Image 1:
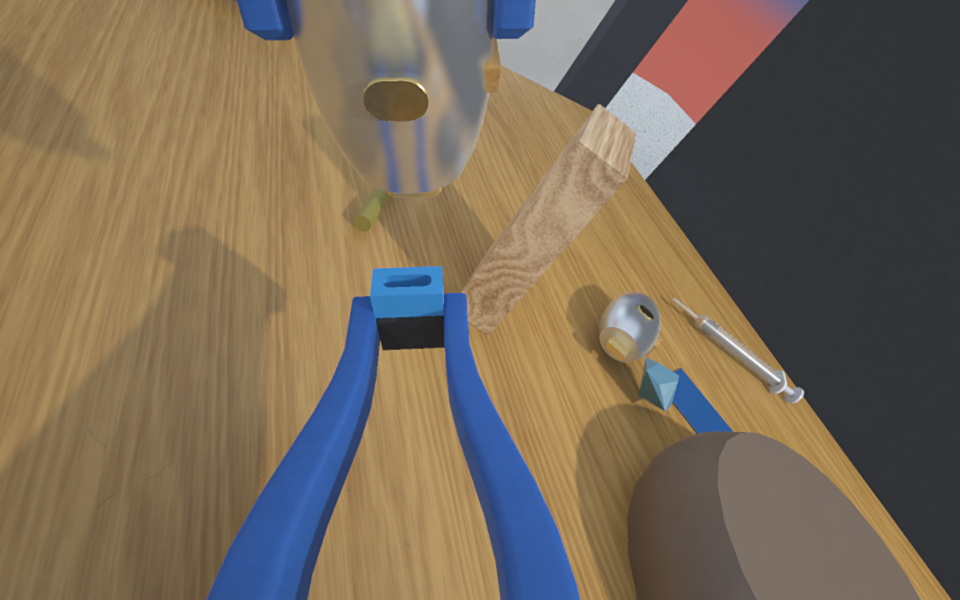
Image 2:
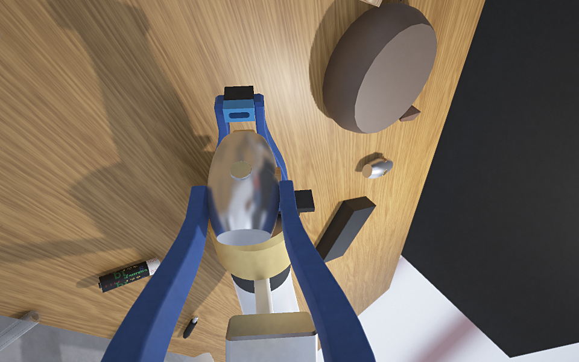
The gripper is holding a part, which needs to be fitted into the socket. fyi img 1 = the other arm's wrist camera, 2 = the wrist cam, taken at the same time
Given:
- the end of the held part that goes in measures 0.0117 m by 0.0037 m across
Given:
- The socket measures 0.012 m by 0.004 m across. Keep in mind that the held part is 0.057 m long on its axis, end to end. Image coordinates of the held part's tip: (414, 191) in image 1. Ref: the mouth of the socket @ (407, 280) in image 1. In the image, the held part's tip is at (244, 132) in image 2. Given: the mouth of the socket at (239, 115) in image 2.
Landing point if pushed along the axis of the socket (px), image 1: (421, 262)
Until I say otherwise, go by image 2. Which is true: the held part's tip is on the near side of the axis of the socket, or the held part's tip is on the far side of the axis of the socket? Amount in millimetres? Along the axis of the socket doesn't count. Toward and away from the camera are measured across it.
6 mm to the near side
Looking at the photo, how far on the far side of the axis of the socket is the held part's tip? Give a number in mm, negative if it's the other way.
-6
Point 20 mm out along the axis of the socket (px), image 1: (397, 216)
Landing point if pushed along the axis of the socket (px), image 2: (244, 106)
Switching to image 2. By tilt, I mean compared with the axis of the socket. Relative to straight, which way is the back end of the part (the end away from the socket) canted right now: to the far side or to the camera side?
Far side
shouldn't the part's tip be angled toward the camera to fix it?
no
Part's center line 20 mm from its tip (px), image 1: (404, 109)
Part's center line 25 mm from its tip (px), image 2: (244, 172)
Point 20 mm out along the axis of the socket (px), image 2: (238, 139)
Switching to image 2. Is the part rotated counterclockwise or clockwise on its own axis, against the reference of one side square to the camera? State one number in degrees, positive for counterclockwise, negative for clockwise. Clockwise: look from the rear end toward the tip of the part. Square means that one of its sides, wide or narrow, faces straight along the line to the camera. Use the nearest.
6
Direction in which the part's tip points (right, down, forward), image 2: [-0.09, -0.83, 0.55]
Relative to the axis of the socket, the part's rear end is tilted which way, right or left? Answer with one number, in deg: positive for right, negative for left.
1
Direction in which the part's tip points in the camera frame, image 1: [-0.02, 0.57, 0.82]
